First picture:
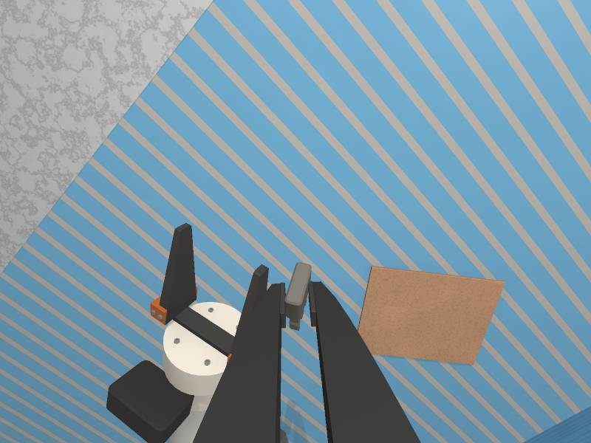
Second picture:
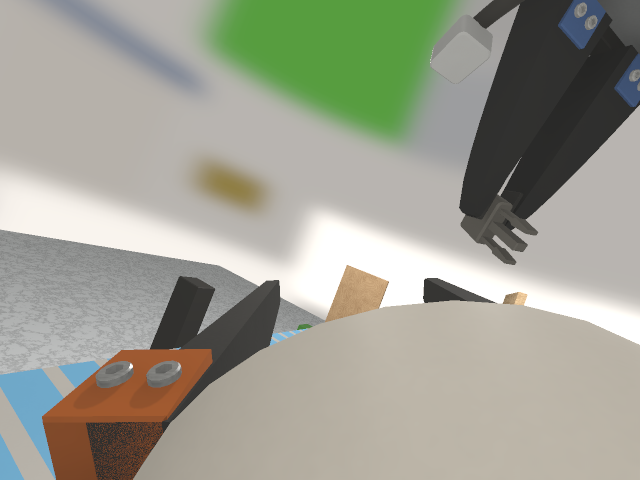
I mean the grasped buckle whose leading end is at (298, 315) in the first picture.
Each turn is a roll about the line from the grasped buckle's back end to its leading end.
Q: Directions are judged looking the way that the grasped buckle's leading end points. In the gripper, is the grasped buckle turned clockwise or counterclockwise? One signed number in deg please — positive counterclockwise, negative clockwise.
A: -17
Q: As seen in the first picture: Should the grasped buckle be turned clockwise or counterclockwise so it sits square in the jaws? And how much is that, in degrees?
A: counterclockwise, 17 degrees
